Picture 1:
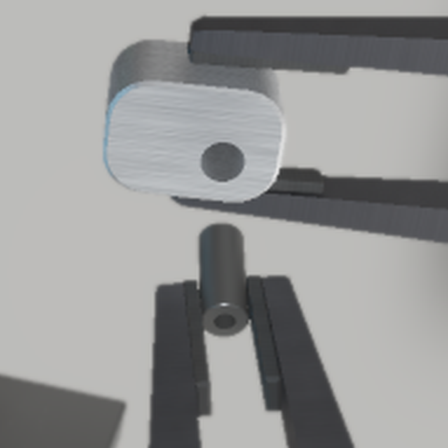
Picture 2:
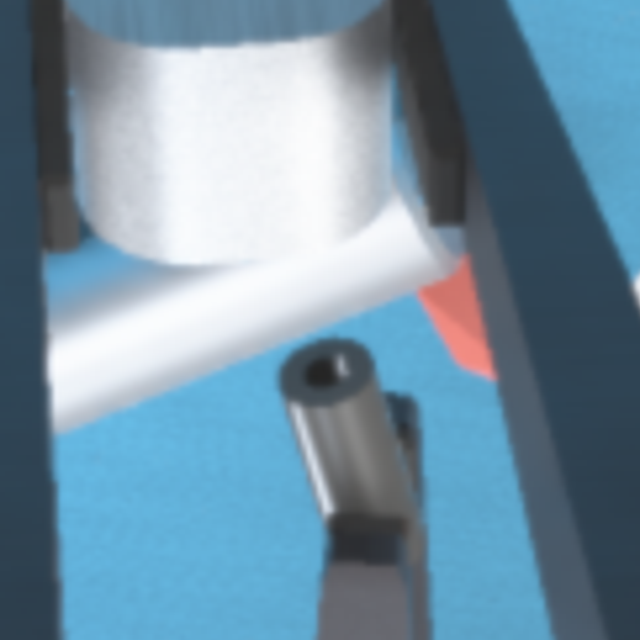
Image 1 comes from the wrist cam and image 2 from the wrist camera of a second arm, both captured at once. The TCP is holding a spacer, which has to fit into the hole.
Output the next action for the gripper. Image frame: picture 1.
Tilt the spacer's tail end 12° nearer to the camera, pivoting on its leading end. Shift the spacer 1 mm to the right and 3 mm nearer to the camera. Then slide it straight in.
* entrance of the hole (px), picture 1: (222, 162)
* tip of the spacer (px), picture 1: (220, 239)
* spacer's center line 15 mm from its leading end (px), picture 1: (224, 312)
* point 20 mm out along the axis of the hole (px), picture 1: (227, 225)
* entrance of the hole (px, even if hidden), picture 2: (271, 167)
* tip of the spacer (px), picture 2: (325, 372)
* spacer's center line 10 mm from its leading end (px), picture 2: (358, 476)
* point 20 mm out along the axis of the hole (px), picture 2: (277, 395)
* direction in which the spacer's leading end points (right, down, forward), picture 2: [-0.29, -0.79, -0.55]
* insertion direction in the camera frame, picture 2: [-0.08, -0.80, -0.59]
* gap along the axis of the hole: 19 mm
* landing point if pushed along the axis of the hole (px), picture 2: (323, 159)
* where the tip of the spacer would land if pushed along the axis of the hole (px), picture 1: (216, 180)
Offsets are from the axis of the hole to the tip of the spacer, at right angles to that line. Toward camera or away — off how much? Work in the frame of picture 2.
1 mm away from the camera.
